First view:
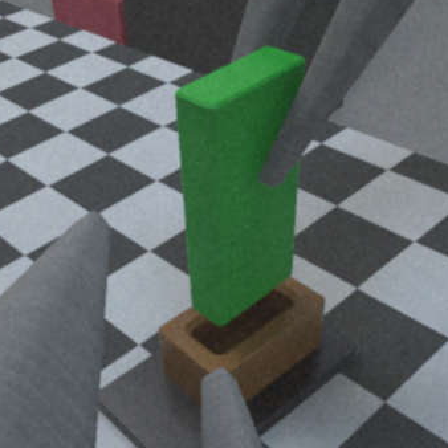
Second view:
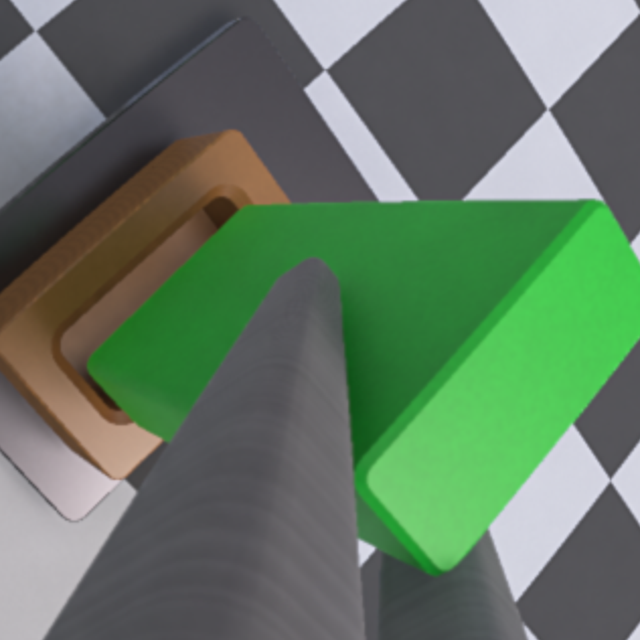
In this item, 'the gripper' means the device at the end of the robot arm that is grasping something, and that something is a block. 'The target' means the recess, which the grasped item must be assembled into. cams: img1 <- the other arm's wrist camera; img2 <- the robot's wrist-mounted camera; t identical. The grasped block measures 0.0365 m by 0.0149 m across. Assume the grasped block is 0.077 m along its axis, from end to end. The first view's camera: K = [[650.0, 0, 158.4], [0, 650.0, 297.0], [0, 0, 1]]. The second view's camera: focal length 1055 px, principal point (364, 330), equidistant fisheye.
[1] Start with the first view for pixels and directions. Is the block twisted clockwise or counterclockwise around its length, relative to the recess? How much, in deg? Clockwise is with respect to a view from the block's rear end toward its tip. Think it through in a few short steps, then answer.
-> Across its tip, its midline runs from (228, 282) to (257, 299)
Matched to the recess, that would run from (229, 281) to (256, 300)
So it's rolled about 2° counterclockwise
Final answer: Counterclockwise, 2 deg
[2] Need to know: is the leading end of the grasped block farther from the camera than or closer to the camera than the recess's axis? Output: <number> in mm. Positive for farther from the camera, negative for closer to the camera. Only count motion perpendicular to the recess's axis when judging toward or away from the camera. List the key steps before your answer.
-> The first view: tip at (242, 290), recess at (242, 313)
The second view: tip at (196, 314), recess at (174, 303)
Let g be the gap along the axis, d the offset away from the first view's camera, and s the offset to the right in the first view
s ≈ 0.1 mm
In the first view it looks 7.7 mm out along the axis: 0.72 g + 0.7 d = 7.7
In the second view it looks 1.2 mm across the axis (down is positive): 0.99 d + 0.12 s = 1.2
Solving: g = 9.5 mm, d = 1.2 mm
Final answer: 1.2
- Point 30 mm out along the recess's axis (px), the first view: (242, 246)
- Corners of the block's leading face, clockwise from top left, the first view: (192, 307), (262, 258), (291, 274), (220, 326)
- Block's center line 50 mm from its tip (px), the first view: (242, 163)
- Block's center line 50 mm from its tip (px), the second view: (370, 351)
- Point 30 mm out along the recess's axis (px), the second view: (255, 318)
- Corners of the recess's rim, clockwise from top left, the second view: (56, 344), (228, 189), (284, 265), (121, 420)
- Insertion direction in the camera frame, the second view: [-0.52, -0.09, 0.85]
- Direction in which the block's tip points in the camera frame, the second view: [-0.52, -0.09, 0.85]
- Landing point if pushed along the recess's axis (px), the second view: (173, 310)
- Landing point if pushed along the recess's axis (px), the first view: (242, 311)
